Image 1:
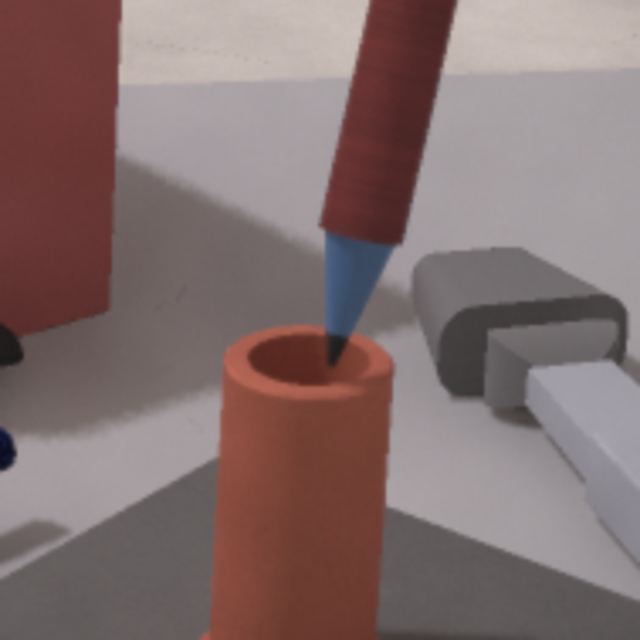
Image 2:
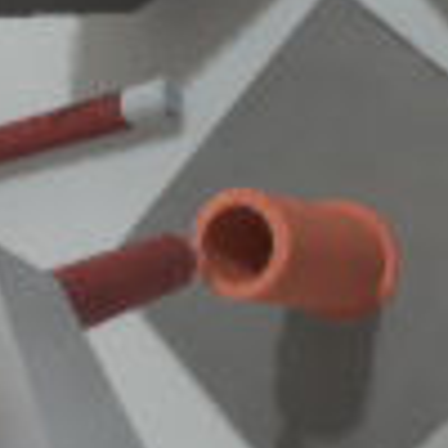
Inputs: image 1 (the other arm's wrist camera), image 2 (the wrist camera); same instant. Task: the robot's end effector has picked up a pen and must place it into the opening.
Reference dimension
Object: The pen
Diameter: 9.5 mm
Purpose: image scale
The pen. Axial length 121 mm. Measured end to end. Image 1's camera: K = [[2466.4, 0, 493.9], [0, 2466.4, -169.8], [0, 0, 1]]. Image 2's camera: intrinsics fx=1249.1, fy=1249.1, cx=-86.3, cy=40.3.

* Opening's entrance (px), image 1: x=309, y=359
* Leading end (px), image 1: x=331, y=366
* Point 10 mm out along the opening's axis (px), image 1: x=314, y=275
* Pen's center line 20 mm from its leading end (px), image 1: x=371, y=187
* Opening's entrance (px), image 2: x=236, y=243
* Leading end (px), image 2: x=198, y=251
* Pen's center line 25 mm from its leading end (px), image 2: x=145, y=271
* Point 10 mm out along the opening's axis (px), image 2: x=206, y=238
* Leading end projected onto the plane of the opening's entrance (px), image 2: x=204, y=252
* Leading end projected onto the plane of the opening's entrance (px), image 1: x=330, y=383
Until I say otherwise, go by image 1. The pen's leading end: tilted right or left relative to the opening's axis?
Left
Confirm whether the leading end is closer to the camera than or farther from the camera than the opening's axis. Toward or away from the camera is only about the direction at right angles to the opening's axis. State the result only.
Closer
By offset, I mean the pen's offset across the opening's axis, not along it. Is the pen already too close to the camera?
Yes
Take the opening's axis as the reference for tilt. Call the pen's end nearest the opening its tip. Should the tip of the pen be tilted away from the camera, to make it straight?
Yes
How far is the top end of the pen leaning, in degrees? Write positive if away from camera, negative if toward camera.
+14°
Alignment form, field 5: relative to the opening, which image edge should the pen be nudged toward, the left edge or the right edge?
Left edge
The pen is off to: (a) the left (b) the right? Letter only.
b
